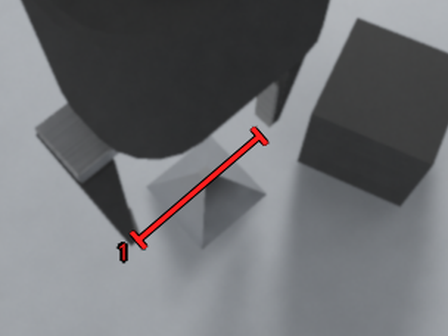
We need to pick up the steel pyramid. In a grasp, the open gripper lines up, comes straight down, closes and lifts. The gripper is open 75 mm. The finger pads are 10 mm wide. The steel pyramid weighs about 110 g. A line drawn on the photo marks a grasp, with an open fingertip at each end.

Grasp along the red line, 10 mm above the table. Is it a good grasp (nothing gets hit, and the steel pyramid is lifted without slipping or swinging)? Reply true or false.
false
